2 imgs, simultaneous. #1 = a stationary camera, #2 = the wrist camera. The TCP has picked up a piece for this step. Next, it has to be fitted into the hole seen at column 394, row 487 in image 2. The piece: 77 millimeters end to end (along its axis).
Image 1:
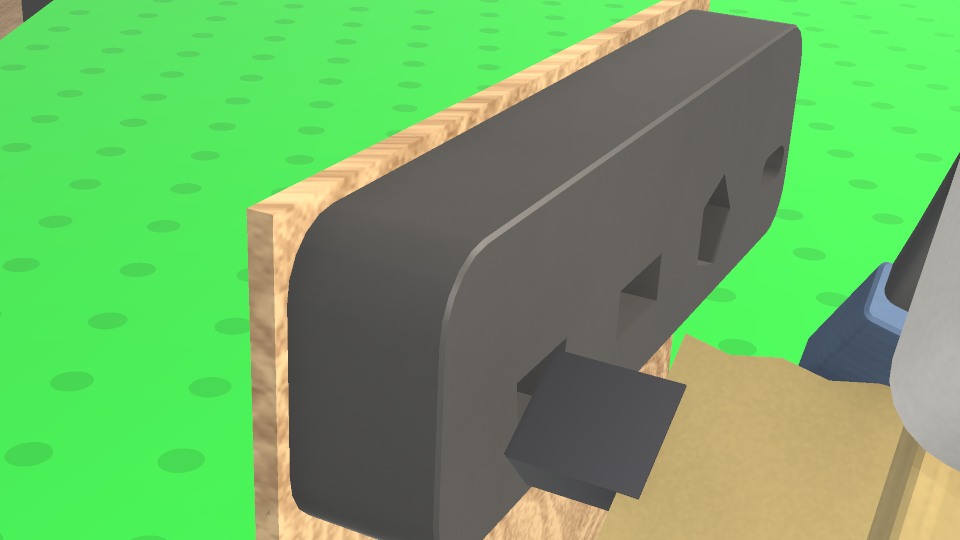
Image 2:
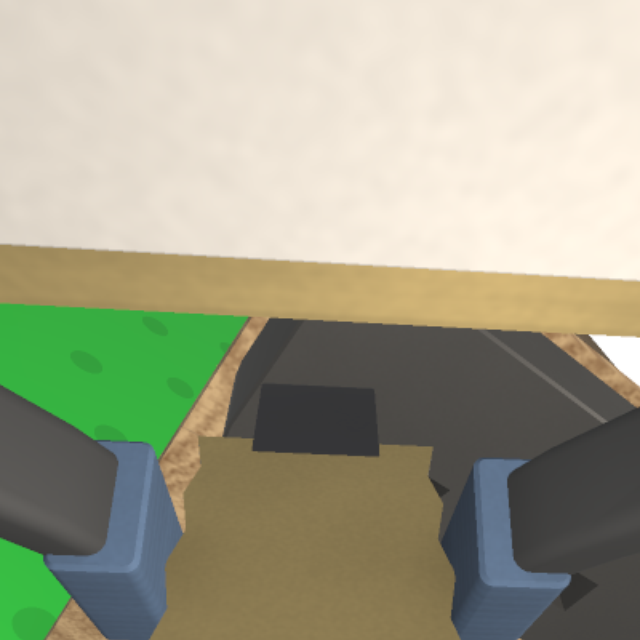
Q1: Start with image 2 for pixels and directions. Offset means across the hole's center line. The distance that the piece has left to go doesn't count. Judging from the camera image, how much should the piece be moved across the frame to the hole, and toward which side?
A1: 13.3 mm toward the right
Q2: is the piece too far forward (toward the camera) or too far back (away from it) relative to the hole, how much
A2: too far forward, 23.0 mm
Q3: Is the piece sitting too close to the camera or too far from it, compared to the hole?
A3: Too close
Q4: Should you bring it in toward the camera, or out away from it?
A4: Out away from it
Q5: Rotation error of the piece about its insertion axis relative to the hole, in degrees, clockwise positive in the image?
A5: -32
